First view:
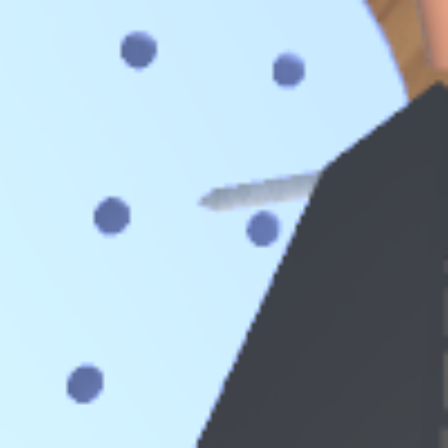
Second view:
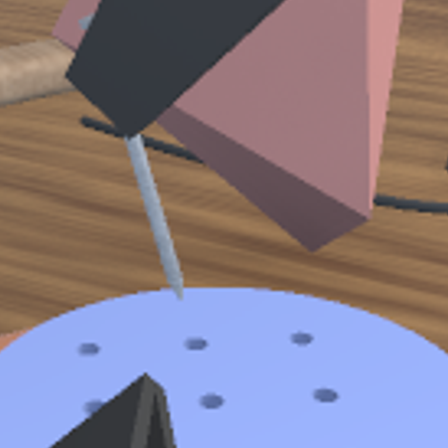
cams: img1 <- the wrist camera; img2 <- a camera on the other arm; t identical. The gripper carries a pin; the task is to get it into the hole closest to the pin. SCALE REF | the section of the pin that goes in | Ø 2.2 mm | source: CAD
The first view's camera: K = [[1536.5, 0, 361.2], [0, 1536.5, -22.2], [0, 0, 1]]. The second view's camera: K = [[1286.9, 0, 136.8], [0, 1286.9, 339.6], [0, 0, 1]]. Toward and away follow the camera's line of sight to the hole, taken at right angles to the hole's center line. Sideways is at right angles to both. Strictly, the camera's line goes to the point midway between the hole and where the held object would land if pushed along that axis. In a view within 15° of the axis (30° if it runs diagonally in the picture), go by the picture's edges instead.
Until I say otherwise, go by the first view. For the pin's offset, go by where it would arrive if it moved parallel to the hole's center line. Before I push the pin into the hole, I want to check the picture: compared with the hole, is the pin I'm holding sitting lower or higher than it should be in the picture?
higher

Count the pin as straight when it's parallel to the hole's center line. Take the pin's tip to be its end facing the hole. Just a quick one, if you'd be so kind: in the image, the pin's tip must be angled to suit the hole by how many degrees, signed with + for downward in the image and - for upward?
-17°

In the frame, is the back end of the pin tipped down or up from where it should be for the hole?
up

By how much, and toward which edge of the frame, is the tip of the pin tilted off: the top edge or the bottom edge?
17° toward the bottom edge
